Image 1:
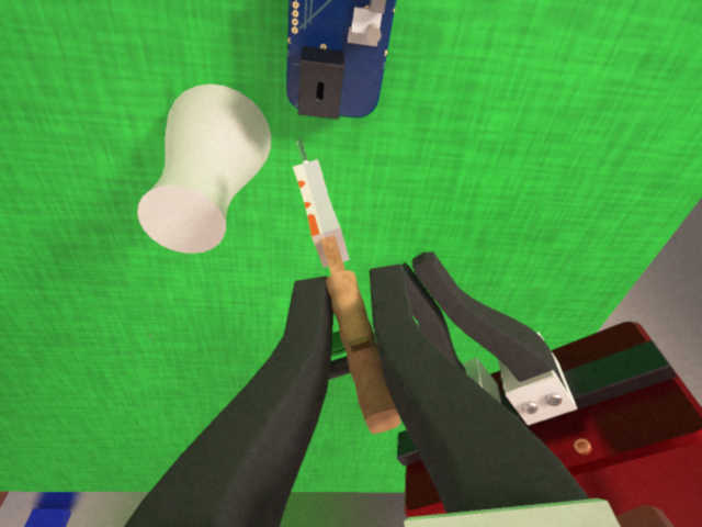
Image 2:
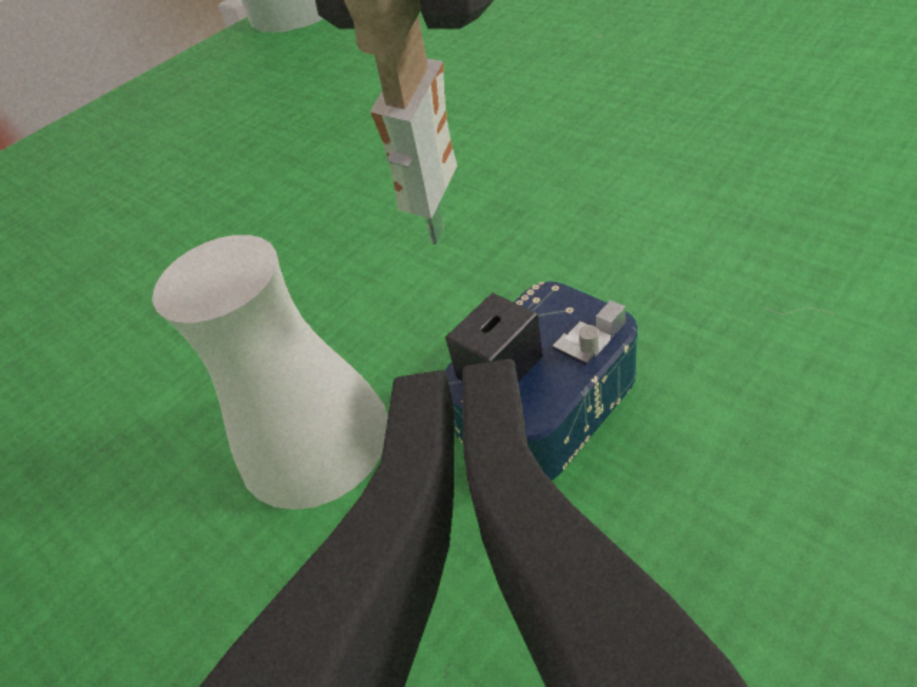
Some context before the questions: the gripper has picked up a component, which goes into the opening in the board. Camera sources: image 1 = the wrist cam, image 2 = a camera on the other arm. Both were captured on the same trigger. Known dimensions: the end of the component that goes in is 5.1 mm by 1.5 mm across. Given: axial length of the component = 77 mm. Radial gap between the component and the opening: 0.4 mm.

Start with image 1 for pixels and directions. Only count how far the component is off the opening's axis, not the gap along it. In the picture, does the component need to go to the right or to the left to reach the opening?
It needs to go to the right.
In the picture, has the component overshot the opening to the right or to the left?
It has overshot to the left.
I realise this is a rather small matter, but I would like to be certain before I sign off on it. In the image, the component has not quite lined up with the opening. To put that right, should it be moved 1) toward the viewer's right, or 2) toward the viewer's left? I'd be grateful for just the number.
1
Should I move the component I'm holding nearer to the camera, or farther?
I should move it nearer.
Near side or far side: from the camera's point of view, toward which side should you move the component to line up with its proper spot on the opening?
Near side
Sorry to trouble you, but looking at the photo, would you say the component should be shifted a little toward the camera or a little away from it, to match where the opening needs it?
toward
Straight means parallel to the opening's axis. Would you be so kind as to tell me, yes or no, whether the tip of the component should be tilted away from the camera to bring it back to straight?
Yes
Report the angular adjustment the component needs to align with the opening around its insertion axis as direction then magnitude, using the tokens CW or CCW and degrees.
CW 18
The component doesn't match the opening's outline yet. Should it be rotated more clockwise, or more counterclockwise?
It should be rotated more clockwise.
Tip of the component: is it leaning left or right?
Left.
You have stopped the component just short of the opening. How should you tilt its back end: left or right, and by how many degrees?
Left, 14°
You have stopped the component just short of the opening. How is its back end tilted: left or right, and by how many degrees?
Right, 14°
